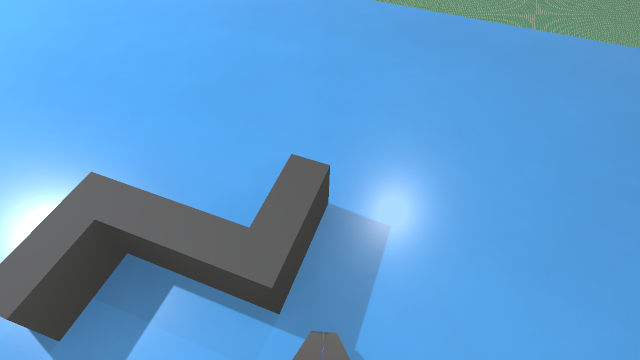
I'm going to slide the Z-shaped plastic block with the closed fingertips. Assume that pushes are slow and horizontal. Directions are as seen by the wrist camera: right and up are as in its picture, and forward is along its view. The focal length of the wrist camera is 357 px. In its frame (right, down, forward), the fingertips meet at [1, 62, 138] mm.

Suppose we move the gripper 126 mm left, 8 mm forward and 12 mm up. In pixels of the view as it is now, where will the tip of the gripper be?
[13, 302]

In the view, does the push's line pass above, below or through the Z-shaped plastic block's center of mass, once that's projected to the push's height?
Below it

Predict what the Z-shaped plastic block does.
It slides, and turns clockwise by about 15° (seen from above).

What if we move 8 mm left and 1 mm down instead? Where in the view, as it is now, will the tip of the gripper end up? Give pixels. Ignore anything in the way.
[303, 342]

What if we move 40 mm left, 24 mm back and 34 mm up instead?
[200, 266]
